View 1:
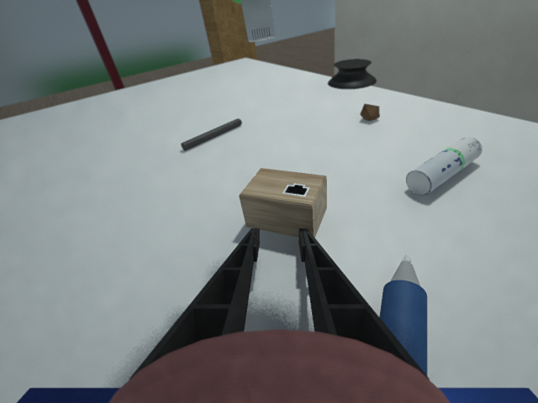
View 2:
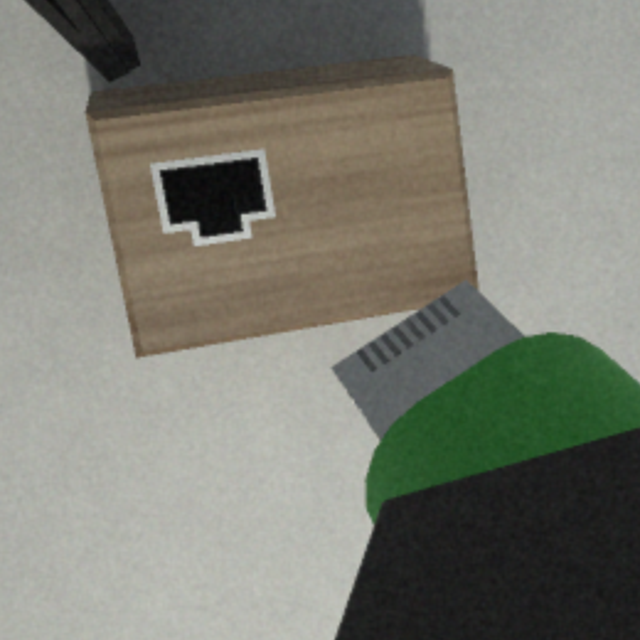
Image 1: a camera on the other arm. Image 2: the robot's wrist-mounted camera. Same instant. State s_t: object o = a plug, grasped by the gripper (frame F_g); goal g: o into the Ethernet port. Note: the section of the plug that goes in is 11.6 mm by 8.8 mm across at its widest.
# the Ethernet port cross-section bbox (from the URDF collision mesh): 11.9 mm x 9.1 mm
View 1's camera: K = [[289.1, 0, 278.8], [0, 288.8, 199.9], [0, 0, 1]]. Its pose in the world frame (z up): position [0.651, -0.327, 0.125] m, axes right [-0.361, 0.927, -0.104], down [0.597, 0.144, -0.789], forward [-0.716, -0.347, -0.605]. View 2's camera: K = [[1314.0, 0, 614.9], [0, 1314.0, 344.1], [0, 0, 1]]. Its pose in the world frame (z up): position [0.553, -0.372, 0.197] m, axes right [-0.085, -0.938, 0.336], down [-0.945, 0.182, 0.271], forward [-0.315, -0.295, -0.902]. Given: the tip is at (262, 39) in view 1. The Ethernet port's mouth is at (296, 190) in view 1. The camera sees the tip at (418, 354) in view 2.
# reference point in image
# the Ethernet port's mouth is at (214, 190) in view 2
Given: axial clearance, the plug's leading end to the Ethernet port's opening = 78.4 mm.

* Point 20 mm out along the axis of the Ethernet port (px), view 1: (293, 160)
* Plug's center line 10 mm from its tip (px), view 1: (258, 12)
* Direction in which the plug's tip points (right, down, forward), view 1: [0.16, 0.89, 0.43]
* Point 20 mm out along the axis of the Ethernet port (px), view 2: (225, 220)
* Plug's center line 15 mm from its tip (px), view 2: (497, 448)
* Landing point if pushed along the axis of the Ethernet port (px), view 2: (294, 184)
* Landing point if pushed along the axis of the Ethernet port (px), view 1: (280, 187)
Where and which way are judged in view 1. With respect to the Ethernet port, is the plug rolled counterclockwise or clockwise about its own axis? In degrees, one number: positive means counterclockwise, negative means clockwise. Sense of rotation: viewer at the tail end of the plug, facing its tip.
+23
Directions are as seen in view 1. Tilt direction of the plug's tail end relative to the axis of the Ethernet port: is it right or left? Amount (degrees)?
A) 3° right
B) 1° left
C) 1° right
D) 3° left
D
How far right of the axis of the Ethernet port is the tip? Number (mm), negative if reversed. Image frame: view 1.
-8.9
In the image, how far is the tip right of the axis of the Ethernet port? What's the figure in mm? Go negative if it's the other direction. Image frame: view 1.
-8.9
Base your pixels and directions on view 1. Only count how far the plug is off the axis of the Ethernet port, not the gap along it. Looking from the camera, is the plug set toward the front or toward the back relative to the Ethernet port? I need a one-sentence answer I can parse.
It is set toward the back.
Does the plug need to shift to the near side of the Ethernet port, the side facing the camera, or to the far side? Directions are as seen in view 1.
near
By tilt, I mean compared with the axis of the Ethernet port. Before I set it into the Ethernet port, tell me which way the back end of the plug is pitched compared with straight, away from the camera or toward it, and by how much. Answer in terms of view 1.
Away from the camera by 12°
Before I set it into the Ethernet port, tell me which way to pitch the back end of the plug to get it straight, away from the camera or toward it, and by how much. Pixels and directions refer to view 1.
Toward the camera by 12°
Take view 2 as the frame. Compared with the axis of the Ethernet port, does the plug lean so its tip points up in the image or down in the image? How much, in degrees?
Up, 9°
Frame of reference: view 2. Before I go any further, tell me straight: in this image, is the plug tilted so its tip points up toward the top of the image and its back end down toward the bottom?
Yes
